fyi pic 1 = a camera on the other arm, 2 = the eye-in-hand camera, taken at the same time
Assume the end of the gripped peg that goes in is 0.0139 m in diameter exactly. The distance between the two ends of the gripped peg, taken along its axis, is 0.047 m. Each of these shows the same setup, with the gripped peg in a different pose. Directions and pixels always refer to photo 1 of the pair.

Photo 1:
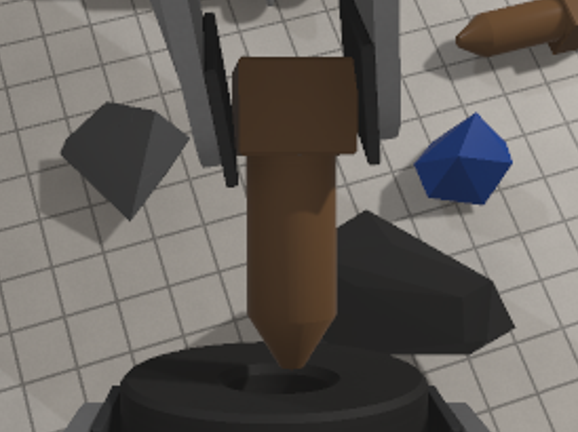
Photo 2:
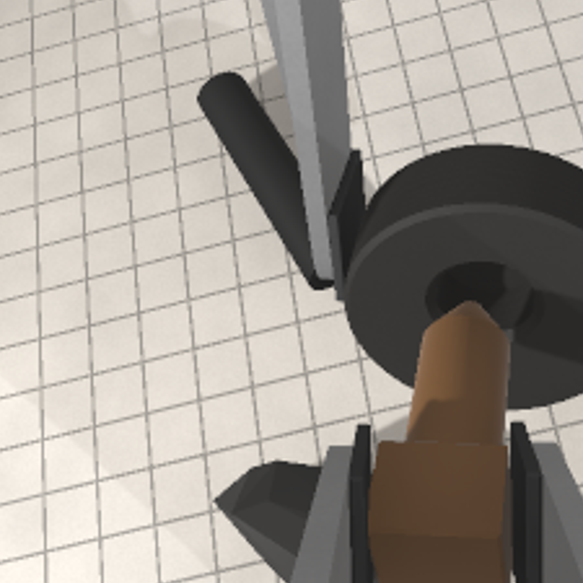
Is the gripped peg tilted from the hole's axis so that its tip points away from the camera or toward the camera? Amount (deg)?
Away, 2°

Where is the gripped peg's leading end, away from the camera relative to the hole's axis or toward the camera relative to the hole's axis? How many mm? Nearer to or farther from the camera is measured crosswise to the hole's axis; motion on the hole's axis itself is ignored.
Toward, 0.6 mm

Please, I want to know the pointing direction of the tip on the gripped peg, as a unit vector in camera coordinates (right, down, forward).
[0.01, 0.99, 0.10]

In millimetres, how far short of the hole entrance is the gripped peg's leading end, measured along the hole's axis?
1.9 mm

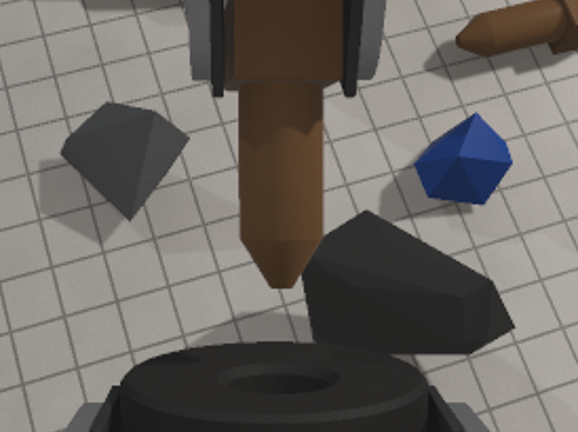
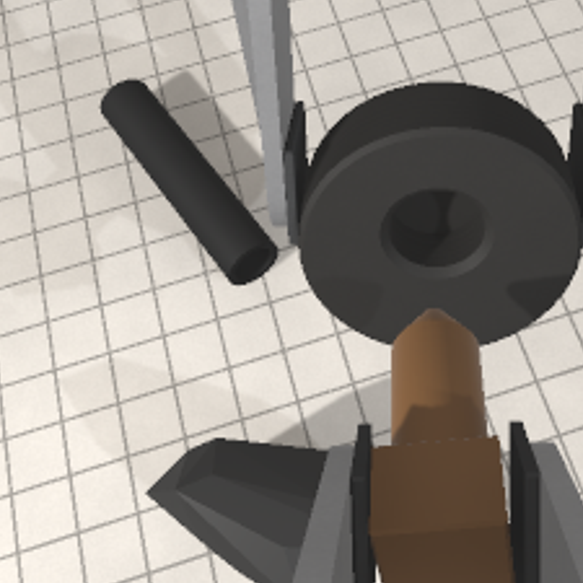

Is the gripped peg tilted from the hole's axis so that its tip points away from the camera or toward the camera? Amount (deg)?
0°

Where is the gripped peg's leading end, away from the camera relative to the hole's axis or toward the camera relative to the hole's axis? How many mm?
Away, 6.7 mm

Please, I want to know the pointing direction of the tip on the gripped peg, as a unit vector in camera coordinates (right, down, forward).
[0.01, 1.00, 0.08]

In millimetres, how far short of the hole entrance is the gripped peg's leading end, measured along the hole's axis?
13.5 mm

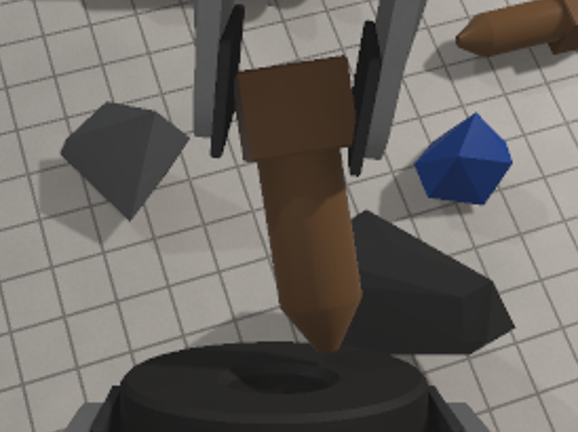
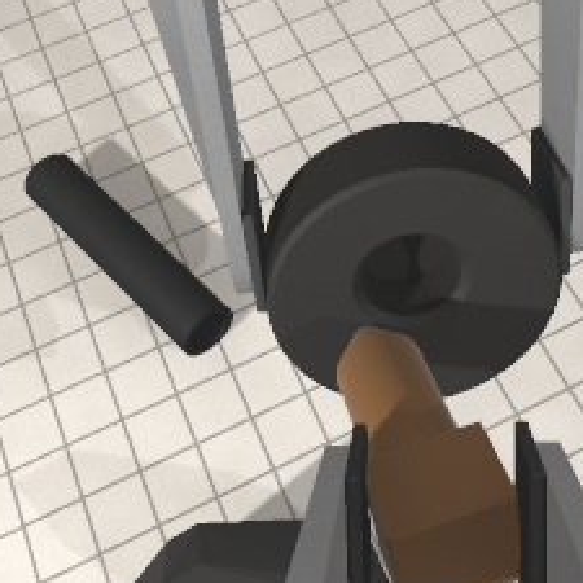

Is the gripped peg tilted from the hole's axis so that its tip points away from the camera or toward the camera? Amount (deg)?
Away, 3°

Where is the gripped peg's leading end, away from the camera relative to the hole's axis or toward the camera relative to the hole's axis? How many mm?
Away, 8.3 mm

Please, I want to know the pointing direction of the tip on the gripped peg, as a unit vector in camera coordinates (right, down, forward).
[0.16, 0.98, 0.11]

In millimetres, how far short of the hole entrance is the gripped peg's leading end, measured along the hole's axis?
2.7 mm

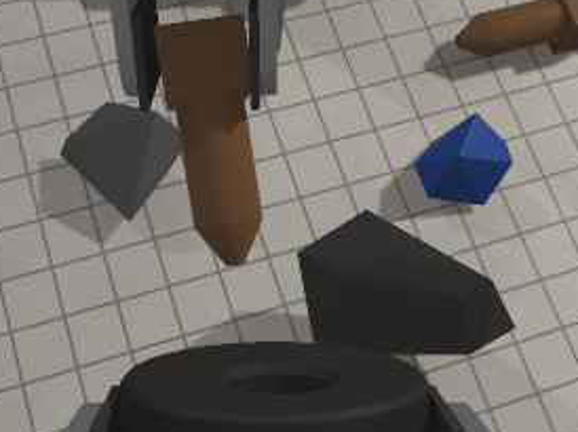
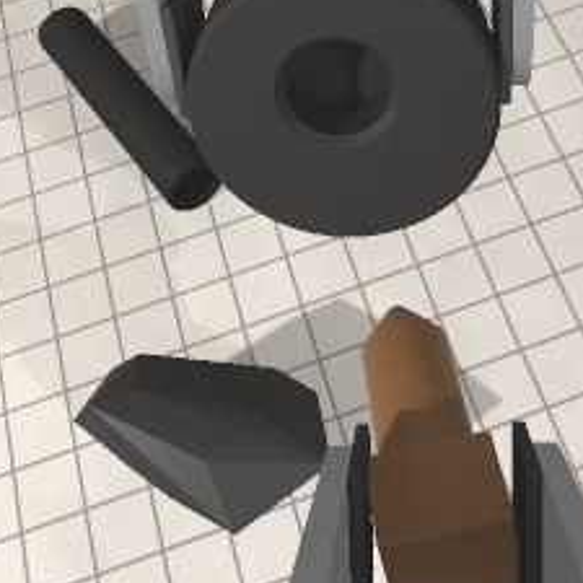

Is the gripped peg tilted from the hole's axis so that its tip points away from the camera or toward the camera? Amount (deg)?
Toward, 2°

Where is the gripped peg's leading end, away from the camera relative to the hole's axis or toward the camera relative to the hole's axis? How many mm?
Away, 33.1 mm

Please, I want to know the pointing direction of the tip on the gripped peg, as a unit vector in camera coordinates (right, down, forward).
[0.16, 0.99, 0.04]

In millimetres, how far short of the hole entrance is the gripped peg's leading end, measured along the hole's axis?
14.5 mm

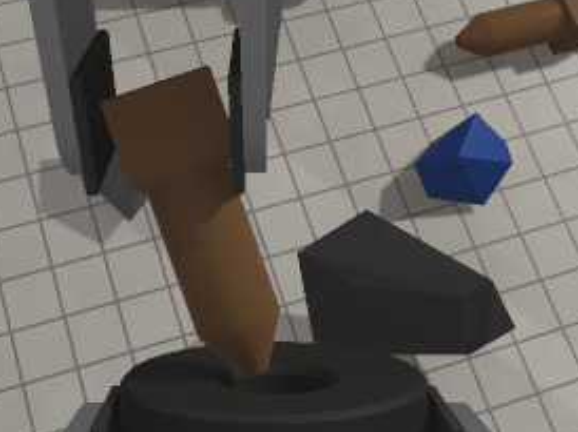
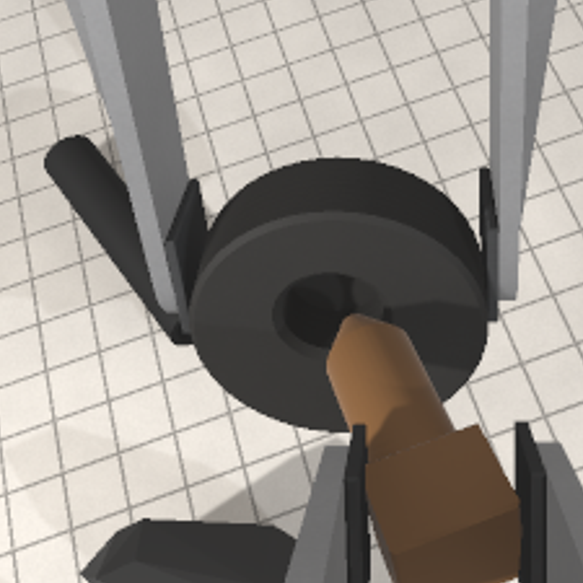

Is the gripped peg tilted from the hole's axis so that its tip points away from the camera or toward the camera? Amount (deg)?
Toward, 2°

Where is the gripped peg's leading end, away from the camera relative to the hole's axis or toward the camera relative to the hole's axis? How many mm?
Away, 0.3 mm

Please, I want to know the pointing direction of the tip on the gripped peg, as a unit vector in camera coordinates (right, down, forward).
[0.33, 0.94, 0.04]

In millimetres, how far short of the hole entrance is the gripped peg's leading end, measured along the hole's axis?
0.8 mm
